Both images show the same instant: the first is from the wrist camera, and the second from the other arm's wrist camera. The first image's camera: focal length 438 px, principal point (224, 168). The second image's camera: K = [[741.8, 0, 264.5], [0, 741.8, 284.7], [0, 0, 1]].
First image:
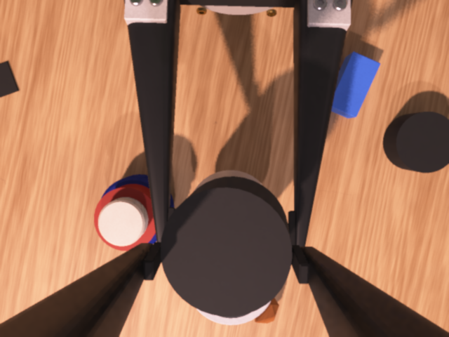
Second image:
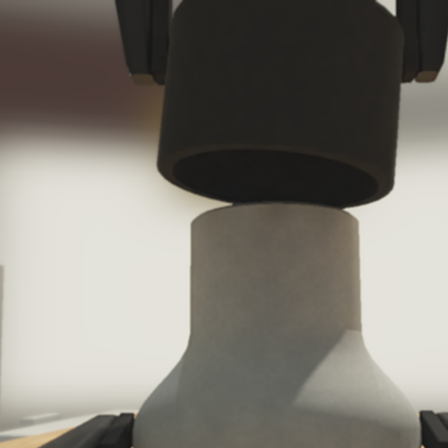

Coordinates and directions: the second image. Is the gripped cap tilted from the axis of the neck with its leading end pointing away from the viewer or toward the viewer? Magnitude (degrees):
away, 1°
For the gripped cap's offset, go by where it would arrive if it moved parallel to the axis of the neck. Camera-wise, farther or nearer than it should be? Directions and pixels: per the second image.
Nearer
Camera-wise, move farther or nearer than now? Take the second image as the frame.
Farther
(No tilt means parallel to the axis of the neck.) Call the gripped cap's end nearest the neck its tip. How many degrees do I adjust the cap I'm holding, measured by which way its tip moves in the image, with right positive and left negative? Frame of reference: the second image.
5°
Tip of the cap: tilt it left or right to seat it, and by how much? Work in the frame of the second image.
Right by 5°
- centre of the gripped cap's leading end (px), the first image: (232, 231)
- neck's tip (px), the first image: (231, 283)
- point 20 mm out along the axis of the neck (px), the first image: (231, 311)
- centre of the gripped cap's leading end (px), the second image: (274, 182)
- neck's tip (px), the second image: (274, 222)
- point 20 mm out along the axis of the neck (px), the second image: (273, 111)
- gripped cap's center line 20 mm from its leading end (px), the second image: (285, 55)
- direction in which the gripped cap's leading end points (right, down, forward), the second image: [-0.08, 0.99, -0.13]
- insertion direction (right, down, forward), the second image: [0.01, 0.99, -0.15]
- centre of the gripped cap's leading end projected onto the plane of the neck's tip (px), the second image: (274, 193)
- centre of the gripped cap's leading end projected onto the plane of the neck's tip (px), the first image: (232, 229)
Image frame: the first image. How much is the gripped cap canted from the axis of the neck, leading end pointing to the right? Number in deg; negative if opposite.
5
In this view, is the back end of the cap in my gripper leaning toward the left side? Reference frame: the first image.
Yes
